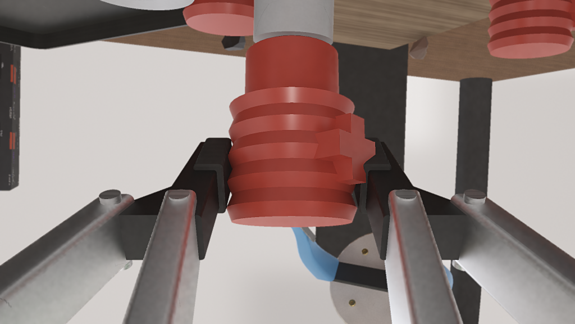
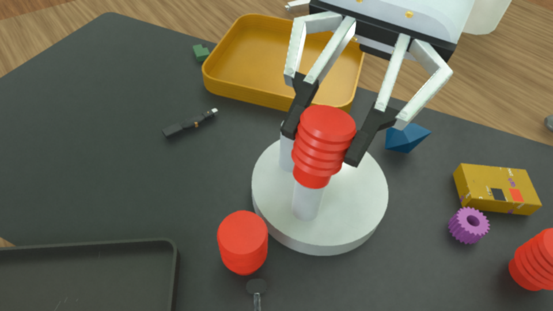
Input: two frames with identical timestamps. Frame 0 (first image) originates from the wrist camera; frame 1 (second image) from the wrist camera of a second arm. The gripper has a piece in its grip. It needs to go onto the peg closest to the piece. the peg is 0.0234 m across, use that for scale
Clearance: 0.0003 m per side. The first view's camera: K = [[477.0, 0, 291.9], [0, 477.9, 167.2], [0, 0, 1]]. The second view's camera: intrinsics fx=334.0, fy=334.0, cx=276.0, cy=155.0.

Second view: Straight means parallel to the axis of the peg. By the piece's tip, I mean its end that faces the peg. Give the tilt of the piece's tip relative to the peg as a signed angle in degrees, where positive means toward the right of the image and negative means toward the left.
-5°
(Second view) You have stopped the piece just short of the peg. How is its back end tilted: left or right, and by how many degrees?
Right, 5°
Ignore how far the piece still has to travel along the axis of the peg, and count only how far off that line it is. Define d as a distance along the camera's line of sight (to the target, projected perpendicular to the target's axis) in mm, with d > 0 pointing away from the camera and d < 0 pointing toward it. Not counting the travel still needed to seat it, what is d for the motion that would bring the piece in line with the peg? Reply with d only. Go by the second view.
2.2
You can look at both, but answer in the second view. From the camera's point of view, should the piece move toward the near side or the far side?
Toward the far side.
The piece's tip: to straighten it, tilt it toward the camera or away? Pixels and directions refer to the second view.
Away, by 12°.
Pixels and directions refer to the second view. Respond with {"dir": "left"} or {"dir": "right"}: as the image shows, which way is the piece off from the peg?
{"dir": "left"}
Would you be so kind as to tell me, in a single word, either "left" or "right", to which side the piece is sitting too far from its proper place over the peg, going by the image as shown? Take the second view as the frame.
left
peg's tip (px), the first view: [292, 41]
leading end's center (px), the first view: [291, 56]
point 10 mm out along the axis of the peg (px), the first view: [291, 75]
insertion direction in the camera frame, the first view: [0.03, -1.00, -0.03]
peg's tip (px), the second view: [312, 176]
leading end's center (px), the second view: [311, 175]
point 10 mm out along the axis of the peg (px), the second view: [313, 168]
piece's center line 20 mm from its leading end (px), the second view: [317, 154]
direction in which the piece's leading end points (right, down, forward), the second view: [-0.17, 0.75, 0.63]
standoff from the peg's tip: 0.39 cm
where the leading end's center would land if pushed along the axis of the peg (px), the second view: [310, 178]
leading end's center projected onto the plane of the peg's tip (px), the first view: [292, 43]
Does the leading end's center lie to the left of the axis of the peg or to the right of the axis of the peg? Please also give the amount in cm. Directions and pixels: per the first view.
0.02 cm left
